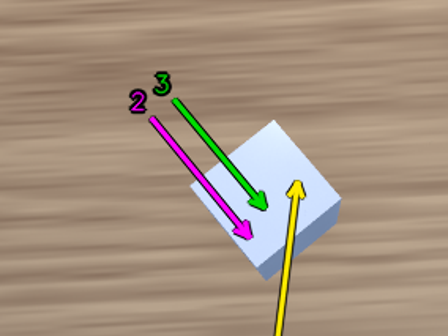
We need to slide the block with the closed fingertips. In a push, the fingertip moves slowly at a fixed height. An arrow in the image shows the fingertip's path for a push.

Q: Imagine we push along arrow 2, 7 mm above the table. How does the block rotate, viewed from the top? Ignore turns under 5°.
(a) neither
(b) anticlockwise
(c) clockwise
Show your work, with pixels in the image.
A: The push goes from [152, 119] to [248, 236].
In the image, it goes mostly down.
The center of mass is at [269, 206]. Projected to the push's height, it's at [272, 214].
The push's line passes left of the center of mass.
Pushing down, left of the center of mass, turns it counterclockwise.
Answer: b
